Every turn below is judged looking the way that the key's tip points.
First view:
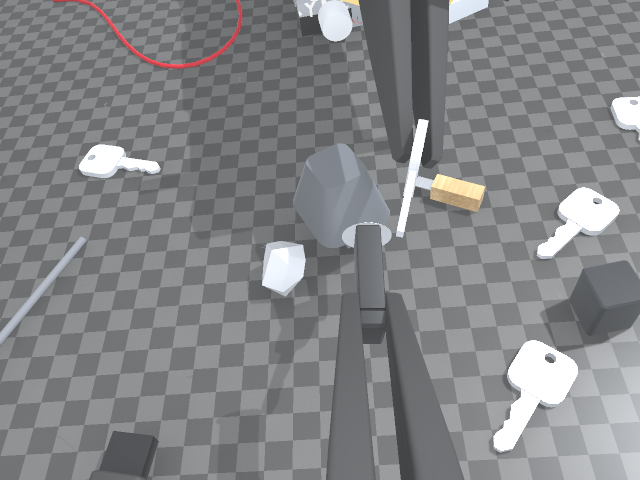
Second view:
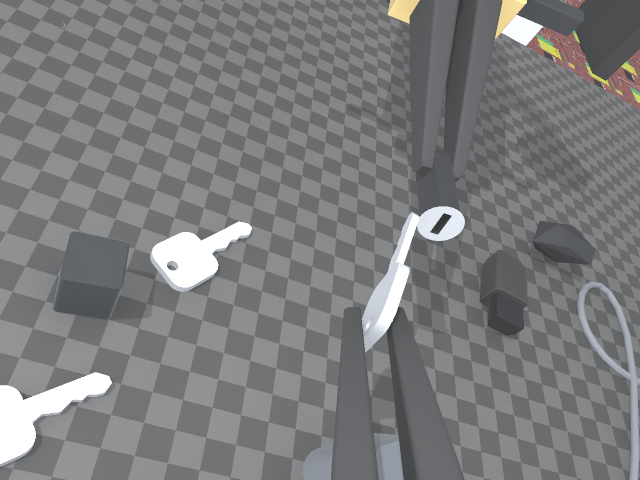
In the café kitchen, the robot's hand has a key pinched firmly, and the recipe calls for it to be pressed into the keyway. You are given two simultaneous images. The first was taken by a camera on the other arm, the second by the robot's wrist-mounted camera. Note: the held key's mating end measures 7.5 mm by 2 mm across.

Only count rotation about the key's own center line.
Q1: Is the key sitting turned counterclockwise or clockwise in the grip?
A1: clockwise
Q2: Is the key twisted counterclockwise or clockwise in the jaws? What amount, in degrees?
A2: clockwise, 19 degrees
